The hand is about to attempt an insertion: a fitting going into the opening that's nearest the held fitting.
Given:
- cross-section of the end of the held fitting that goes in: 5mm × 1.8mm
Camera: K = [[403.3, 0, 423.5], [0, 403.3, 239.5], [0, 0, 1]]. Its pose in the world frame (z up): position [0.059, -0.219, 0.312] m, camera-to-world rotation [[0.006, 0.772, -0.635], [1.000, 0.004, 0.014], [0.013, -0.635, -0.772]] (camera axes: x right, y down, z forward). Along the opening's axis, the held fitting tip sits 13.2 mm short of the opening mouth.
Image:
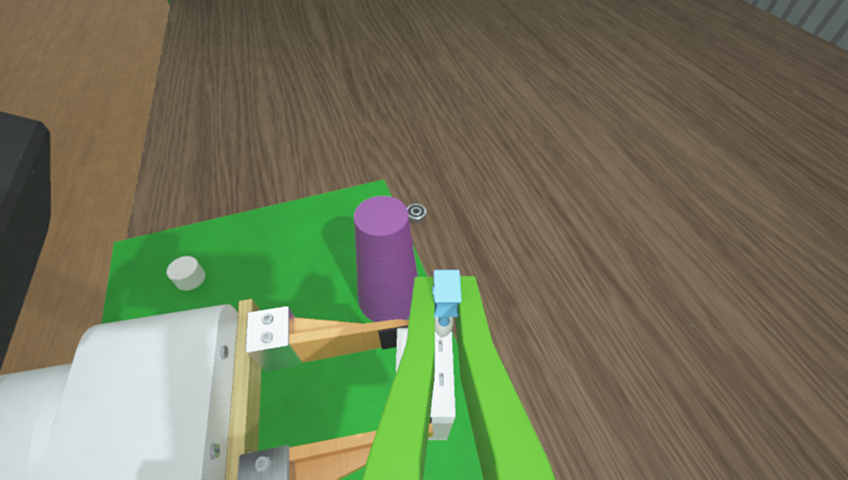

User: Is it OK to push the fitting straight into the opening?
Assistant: Yes. It's lined up and straight, so guide it straight in.

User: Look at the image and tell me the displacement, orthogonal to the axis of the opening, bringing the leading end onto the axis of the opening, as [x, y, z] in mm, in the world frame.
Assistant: [0.0, 0.1, 0.0]

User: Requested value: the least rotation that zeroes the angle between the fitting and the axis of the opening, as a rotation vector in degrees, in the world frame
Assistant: [0, 0, 0]

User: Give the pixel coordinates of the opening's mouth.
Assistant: (440, 345)

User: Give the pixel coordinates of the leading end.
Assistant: (441, 333)

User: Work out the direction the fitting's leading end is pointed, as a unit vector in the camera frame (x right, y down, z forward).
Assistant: [-0.01, 0.57, 0.82]

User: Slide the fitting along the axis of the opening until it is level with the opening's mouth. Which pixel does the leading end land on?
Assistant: (440, 345)

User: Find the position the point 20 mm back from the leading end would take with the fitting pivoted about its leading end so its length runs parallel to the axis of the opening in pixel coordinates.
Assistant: (444, 310)

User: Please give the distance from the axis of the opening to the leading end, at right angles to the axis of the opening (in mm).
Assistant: 0.1
